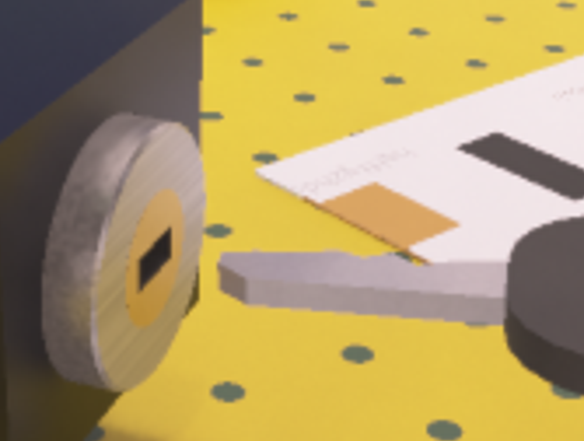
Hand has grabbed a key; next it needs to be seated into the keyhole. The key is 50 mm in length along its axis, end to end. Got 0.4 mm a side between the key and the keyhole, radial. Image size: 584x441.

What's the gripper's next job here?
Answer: Tilt the key's rear end 7 degrees toward the bottom of the picture and 7 degrees nearer to the camera, pivoting on its tip. Then push it straight in.
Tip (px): (220, 271)
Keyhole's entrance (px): (155, 258)
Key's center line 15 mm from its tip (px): (392, 284)
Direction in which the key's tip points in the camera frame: [-0.98, -0.07, 0.17]
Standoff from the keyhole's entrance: 6.2 mm
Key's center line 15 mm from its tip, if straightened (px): (386, 305)
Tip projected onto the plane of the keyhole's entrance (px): (155, 257)
